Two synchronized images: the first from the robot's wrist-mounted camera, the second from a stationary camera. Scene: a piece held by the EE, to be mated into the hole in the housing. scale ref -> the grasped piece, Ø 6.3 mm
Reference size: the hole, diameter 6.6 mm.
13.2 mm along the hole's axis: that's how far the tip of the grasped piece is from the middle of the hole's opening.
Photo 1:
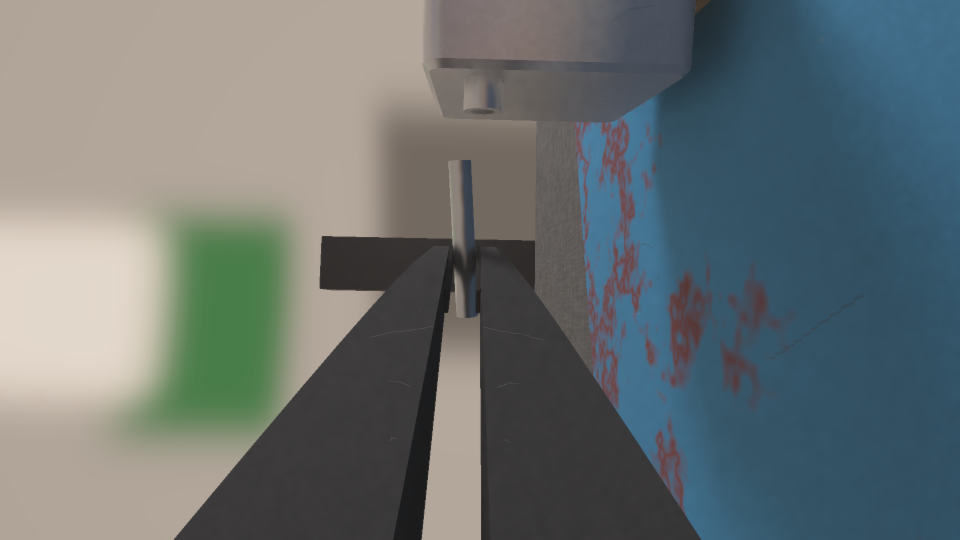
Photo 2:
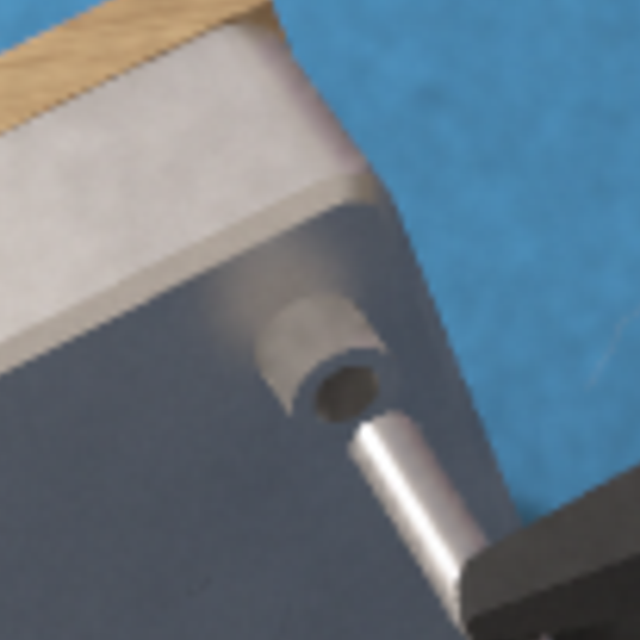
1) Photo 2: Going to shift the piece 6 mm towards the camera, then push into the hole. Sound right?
Not yet. That move goes the wrong way. Tilt the piece's tail end 2.2° right and 3.5° towards the camera, pivoting on its tip. Move the piece 6 mm away from the camera. Then guide it straight in.
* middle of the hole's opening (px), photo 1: (483, 111)
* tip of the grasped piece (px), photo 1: (459, 160)
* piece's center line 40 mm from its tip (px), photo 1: (466, 302)
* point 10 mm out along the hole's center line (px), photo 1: (482, 149)
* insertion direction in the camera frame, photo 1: [0.02, -0.99, -0.12]
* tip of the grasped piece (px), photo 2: (384, 439)
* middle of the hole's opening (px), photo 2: (346, 393)
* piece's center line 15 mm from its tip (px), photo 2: (452, 550)
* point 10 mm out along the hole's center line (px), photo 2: (391, 459)
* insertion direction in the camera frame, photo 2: [-0.55, -0.62, 0.56]
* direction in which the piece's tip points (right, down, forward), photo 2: [-0.53, -0.68, 0.51]
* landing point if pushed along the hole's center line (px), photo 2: (324, 352)
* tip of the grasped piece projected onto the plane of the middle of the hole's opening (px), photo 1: (460, 111)
